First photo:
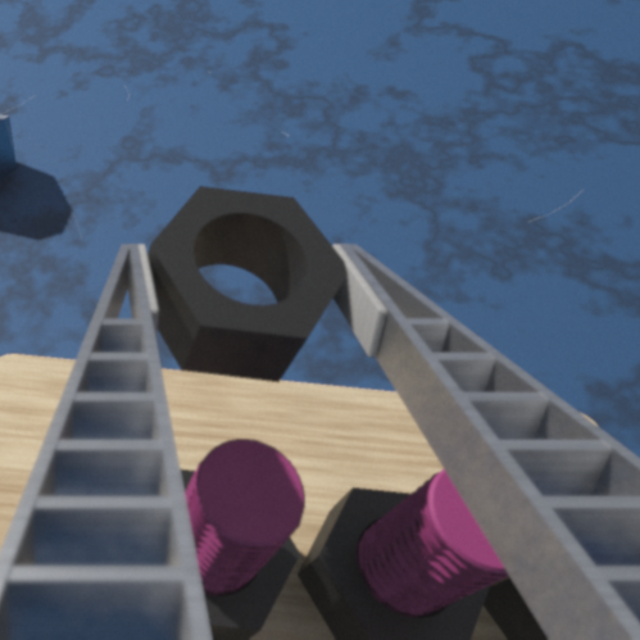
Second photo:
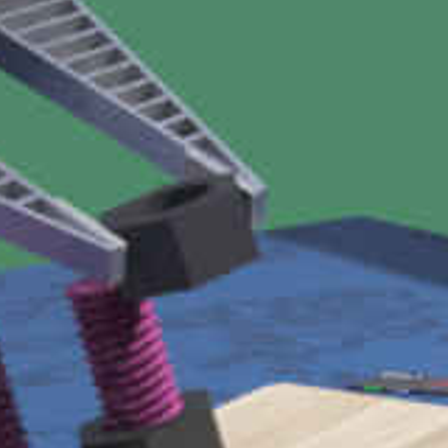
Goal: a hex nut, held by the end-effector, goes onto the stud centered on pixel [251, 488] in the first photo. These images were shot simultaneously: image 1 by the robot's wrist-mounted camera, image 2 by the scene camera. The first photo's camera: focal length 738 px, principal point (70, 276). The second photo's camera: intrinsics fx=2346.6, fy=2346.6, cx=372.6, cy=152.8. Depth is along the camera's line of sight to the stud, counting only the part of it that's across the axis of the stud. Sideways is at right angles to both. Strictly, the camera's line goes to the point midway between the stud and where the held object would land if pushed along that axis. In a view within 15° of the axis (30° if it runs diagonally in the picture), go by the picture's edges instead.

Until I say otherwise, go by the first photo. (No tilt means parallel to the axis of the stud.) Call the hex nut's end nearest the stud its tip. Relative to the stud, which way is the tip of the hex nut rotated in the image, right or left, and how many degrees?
Left, 2 degrees

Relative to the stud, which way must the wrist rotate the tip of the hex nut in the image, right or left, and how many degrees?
Right, 2 degrees

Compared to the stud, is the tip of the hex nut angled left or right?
Left.

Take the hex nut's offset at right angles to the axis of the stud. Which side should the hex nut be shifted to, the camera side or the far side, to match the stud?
The camera side, 31.9 mm.

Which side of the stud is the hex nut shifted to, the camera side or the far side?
The far side, 31.9 mm.

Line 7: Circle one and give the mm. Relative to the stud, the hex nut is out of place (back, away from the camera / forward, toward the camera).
Back, away from the camera, 31.9 mm

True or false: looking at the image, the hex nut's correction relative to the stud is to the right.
True

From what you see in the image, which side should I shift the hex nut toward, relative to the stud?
The right

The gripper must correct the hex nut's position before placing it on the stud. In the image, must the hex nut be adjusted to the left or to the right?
To the right
